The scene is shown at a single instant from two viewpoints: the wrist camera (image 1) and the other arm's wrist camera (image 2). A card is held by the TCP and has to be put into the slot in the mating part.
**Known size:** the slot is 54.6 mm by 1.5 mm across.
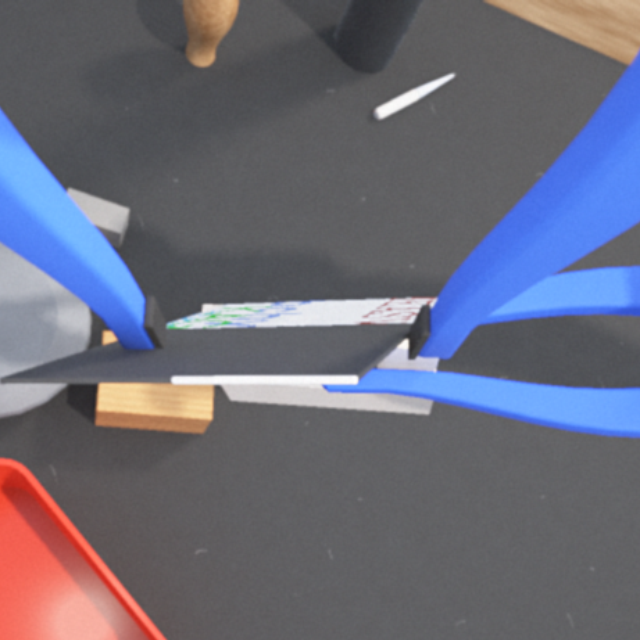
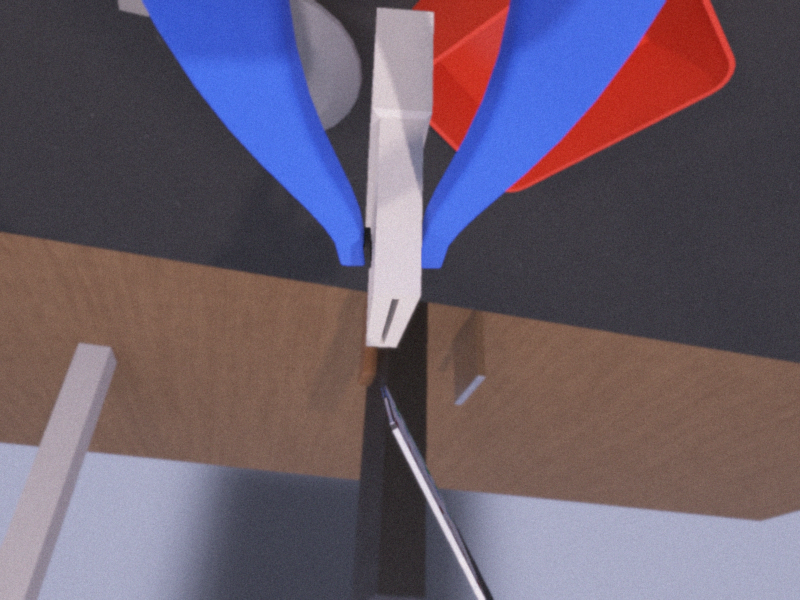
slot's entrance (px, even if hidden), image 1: [320, 327]
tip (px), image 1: [334, 302]
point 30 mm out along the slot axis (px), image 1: [312, 279]
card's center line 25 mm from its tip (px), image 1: [302, 317]
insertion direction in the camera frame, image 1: [0.07, 0.24, 0.97]
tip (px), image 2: [385, 397]
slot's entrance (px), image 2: [387, 326]
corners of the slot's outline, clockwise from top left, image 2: [391, 299], [399, 300], [384, 344], [379, 343]
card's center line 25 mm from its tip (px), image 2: [436, 497]
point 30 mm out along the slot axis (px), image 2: [383, 459]
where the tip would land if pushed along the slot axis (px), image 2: [387, 322]
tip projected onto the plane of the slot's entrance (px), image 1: [337, 327]
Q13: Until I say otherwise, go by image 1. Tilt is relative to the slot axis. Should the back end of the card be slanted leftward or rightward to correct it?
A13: It should be slanted rightward.
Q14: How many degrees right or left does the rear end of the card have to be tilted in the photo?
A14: 17° right.
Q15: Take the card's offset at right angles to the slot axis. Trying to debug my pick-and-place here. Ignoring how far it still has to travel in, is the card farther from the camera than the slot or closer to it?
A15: Closer
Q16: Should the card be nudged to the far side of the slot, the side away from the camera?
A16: Yes
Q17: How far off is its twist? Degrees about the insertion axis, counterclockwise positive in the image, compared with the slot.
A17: +4
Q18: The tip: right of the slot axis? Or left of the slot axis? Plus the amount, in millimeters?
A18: 4.4 mm right
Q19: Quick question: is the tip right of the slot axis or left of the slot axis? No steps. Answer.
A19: right
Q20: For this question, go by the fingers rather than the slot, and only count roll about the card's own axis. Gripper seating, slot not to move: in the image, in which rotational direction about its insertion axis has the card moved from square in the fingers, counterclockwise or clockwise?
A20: Counterclockwise
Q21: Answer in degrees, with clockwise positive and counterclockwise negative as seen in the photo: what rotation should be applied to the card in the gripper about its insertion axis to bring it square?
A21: +6°
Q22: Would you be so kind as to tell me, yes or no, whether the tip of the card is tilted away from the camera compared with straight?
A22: Yes
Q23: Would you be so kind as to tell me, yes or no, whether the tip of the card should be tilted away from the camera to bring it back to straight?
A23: No
